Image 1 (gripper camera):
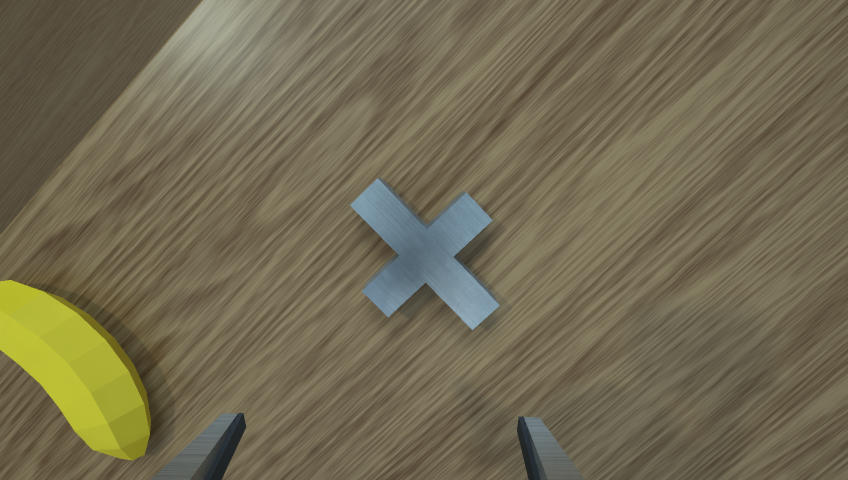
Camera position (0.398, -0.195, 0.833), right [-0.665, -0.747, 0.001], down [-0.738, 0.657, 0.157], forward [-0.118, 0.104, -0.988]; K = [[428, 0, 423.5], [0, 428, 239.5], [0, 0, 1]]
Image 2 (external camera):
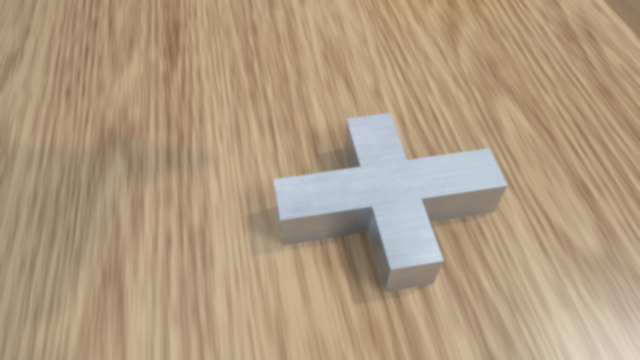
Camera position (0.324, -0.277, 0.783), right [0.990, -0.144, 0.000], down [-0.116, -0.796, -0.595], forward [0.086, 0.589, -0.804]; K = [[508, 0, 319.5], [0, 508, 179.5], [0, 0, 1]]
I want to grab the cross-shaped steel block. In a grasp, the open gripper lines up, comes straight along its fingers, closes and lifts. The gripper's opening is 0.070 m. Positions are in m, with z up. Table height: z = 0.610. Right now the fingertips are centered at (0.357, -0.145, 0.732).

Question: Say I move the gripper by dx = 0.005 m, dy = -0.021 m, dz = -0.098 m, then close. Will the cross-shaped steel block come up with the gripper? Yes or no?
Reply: No

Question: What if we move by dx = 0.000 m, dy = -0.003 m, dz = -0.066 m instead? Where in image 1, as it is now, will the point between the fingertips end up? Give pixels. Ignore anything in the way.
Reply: (402, 324)

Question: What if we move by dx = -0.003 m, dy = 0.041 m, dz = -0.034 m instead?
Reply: (308, 443)
